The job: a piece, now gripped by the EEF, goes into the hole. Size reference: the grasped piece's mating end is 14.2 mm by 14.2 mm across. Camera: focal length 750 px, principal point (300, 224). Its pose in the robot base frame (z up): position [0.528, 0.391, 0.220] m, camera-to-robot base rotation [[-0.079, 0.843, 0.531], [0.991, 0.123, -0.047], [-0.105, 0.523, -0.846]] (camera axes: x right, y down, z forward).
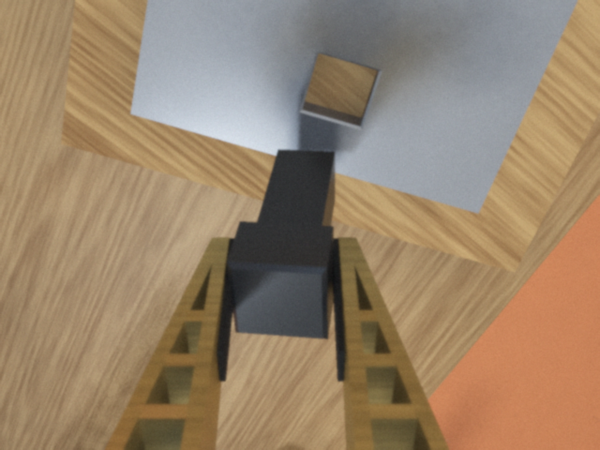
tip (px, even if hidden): (307, 173)
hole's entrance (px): (339, 91)
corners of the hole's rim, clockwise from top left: (318, 53), (379, 71), (360, 127), (301, 110)
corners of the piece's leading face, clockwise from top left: (281, 150), (332, 152), (333, 195), (283, 192)
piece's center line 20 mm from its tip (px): (296, 220)
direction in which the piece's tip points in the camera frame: [0.13, -0.61, 0.78]
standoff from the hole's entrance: 10.4 mm
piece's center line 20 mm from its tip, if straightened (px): (299, 213)
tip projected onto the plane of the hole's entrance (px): (311, 154)
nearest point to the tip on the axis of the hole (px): (337, 107)

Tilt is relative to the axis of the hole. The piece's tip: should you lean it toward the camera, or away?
away

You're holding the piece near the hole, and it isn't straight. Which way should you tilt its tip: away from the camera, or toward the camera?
away

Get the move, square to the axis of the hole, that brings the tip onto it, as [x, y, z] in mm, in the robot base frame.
[-18.4, 5.6, 0.0]

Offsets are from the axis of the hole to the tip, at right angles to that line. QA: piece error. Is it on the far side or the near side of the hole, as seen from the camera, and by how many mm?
Far side, 18.8 mm

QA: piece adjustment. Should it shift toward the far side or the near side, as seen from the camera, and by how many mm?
Near side, 18.8 mm

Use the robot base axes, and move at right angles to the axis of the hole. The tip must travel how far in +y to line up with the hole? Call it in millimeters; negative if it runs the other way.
5.6

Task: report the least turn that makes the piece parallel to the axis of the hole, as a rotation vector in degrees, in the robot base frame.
[-1, -6, 0]

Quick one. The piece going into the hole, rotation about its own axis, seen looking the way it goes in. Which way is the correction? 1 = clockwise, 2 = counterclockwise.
1

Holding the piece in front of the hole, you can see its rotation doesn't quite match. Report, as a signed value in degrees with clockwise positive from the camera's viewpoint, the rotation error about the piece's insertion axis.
-16.0 degrees

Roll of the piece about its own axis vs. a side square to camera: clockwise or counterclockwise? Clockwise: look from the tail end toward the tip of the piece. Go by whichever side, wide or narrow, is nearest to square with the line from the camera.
counterclockwise

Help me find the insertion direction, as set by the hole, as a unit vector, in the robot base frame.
[0.00, 0.00, -1.00]
